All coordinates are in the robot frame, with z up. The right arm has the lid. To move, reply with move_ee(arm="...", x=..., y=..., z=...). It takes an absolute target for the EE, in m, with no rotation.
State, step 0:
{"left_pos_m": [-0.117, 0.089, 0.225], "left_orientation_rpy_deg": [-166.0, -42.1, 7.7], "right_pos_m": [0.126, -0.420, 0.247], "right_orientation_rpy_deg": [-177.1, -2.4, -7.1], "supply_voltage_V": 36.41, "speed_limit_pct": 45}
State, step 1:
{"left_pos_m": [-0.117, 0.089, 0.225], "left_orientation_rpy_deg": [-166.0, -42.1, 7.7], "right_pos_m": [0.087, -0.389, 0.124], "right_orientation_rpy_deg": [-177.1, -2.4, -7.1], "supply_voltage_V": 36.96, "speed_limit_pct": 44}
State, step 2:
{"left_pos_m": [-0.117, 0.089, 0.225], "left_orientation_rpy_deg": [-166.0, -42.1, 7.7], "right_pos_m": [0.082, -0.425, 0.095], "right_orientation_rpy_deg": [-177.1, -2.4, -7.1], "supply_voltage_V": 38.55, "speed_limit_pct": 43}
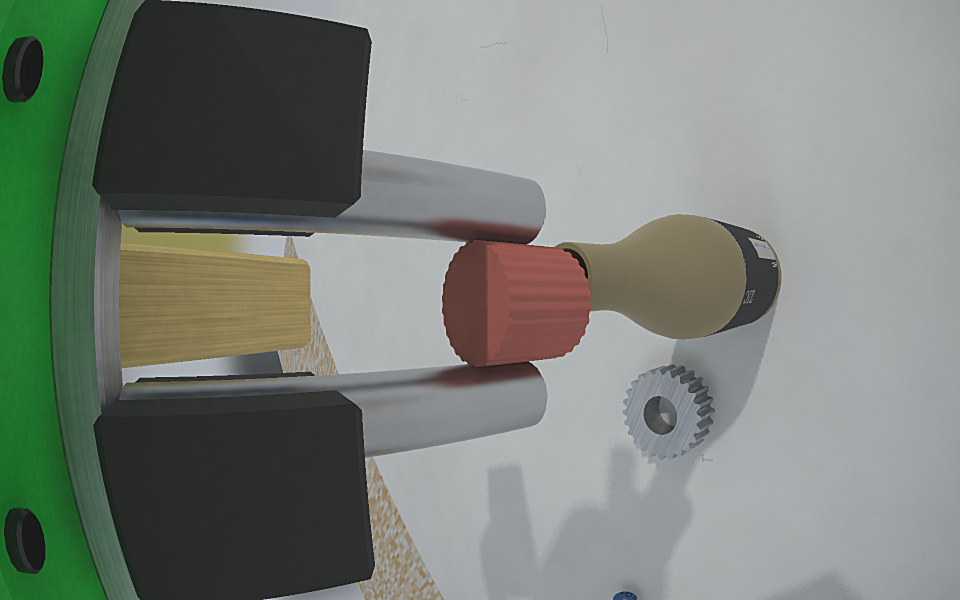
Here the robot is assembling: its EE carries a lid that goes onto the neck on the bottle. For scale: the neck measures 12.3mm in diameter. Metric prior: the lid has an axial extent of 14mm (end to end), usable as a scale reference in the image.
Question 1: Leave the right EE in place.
move_ee(arm="right", x=0.082, y=-0.425, z=0.095)

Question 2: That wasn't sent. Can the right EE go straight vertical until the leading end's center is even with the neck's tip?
move_ee(arm="right", x=0.082, y=-0.425, z=0.087)
